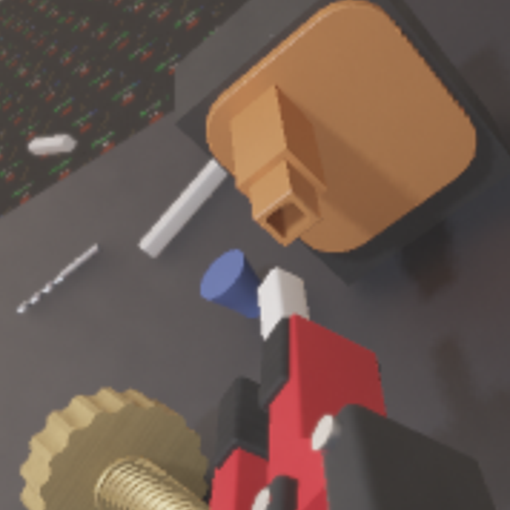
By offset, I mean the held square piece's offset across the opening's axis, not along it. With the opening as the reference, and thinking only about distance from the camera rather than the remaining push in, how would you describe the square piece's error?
Further from the camera than the target

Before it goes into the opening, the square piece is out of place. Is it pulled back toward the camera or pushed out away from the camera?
Pushed out

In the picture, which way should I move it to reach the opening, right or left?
right

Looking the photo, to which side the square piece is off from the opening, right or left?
Left

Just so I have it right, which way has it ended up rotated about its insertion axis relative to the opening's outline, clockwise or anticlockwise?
Anticlockwise

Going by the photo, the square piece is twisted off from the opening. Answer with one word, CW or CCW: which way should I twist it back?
CW

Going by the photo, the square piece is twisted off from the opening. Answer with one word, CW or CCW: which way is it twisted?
CCW
